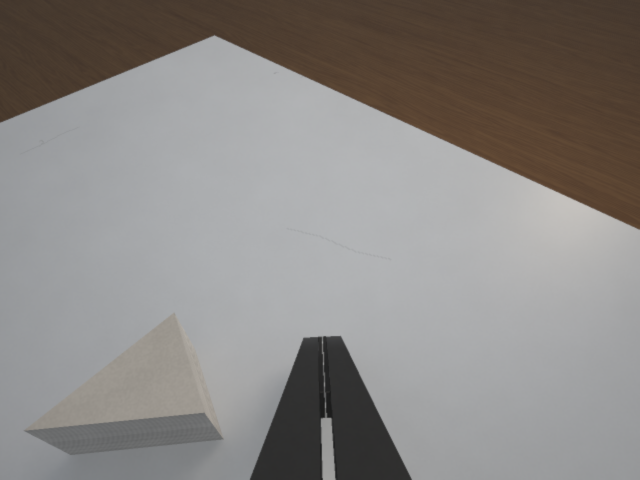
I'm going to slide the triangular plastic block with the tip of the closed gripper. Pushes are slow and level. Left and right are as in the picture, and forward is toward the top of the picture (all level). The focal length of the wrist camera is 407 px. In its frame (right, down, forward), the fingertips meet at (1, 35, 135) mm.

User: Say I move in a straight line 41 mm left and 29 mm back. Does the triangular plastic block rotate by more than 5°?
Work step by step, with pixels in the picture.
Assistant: The push goes from (322, 346) to (180, 442).
In the picture, it goes mostly left.
The center of mass is at (152, 396). Projected to the push's height, it's at (159, 404).
The push's line passes below the center of mass.
Pushing left, below the center of mass, turns it clockwise.
Answer: Yes

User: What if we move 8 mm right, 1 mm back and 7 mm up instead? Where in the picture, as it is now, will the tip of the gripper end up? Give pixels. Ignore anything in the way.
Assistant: (347, 338)

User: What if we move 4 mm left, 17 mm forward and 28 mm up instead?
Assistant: (308, 251)
